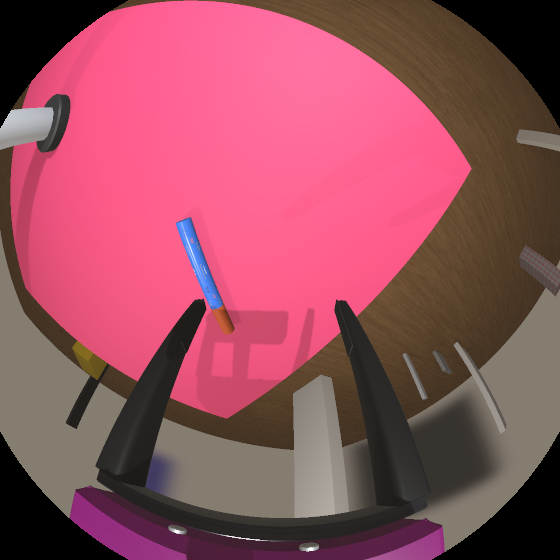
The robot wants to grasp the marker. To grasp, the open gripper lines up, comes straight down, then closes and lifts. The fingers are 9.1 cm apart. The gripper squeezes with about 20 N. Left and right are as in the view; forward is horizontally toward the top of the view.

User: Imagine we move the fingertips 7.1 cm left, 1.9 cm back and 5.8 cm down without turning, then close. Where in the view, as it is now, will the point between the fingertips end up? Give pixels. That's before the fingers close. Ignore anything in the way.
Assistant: (203, 282)

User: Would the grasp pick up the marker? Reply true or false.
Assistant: false

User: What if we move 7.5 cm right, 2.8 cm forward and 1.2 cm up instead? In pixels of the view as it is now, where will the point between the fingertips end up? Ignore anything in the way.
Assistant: (390, 280)

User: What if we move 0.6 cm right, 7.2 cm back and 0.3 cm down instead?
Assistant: (278, 363)

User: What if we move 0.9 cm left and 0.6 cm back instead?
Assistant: (256, 312)
